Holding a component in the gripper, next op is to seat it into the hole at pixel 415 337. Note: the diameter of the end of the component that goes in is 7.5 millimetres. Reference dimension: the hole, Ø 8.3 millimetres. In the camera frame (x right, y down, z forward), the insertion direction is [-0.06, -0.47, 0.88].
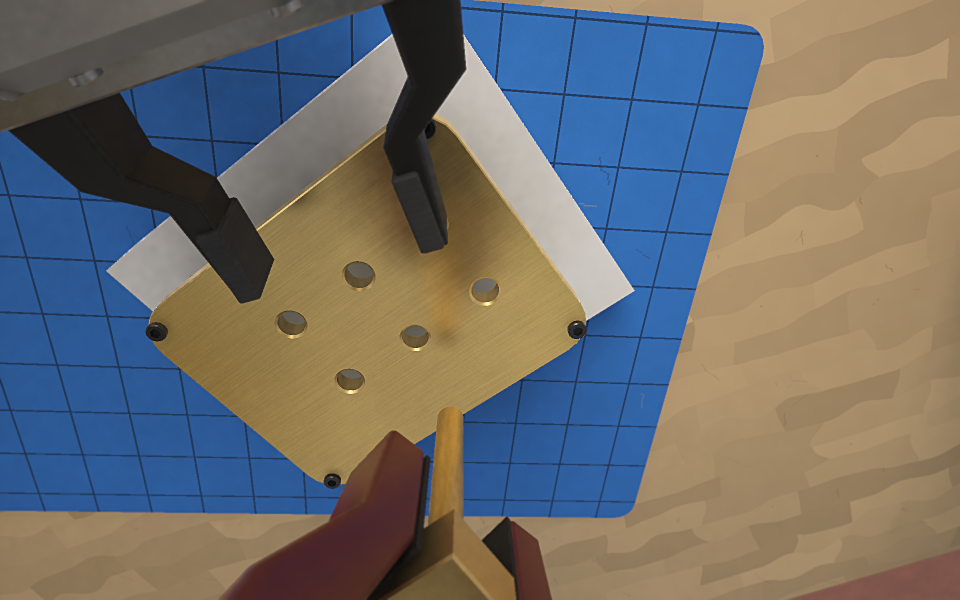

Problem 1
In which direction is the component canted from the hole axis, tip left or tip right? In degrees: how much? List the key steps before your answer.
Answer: Tip at x=450, y=416
50 mm back along its center line: x=445, y=530
If it were straight, that would be at x=457, y=568
The difference has a component of 12.4 px left
At about 4.78 px/mm, that's 12.4 / 4.78 = 2.6 mm
Its back end leans asin(2.6 / 50) = 3° that way, so its tip points right
Answer: Right, 3°
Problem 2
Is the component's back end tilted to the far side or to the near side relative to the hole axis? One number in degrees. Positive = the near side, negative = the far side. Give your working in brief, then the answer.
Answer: Tip at x=450, y=416
50 mm back along its center line: x=445, y=530
If it were straight, that would be at x=457, y=568
The difference has a component of 33.5 px to the near side
At about 3.29 px/mm, that's 33.5 / 3.29 = 10.2 mm
Its back end leans asin(10.2 / 50) = 12° that way, so its tip points to the far side
Answer: 12
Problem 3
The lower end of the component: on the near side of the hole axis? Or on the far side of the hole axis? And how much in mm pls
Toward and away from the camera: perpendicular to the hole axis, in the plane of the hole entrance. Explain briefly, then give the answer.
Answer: Tip at x=450, y=416, hole at x=415, y=337
Gap along the axis ≈ 21.3 mm
Pushed straight in, it lands at x=448, y=373
Its miss has a component of 36.2 px to the far side
Scale that way ≈ 2.69 px/mm
Offset = 36.2 / 2.69 = 13.5 mm
Answer: Far side, 13.5 mm
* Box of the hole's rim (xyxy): [401, 326, 428, 349]
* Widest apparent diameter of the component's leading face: 19 px
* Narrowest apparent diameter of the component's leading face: 17 px
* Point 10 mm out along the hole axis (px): x=414, y=355
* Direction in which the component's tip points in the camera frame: [-0.01, -0.28, 0.96]
